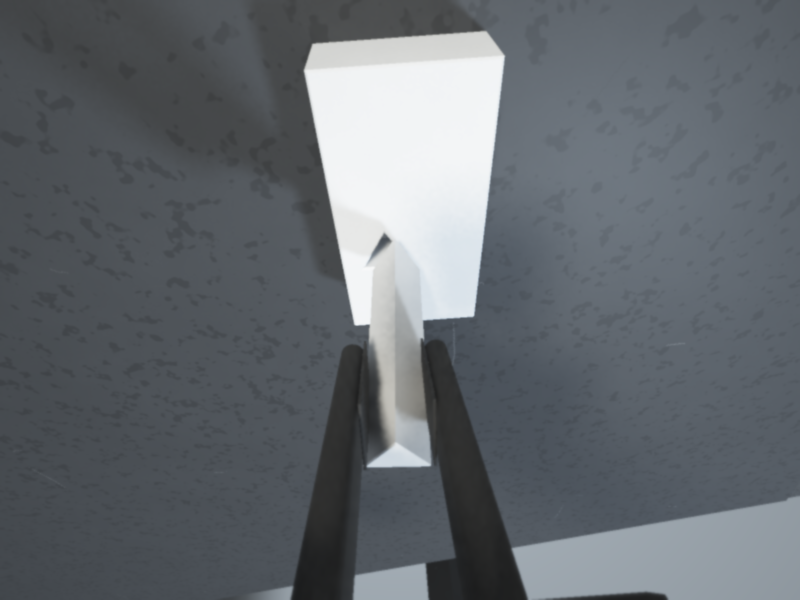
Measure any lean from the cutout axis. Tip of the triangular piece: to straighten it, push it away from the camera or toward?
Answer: Away

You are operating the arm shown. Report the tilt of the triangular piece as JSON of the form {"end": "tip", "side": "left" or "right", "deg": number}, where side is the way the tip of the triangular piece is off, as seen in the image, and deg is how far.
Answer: {"end": "tip", "side": "right", "deg": 3}

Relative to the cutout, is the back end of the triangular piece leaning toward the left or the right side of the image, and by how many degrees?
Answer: Toward the left side, 3 degrees

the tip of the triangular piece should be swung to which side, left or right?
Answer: left

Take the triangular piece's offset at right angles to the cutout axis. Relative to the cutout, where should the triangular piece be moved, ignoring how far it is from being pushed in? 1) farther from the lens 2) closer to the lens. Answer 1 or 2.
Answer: 1

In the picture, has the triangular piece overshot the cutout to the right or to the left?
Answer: It has overshot to the right.
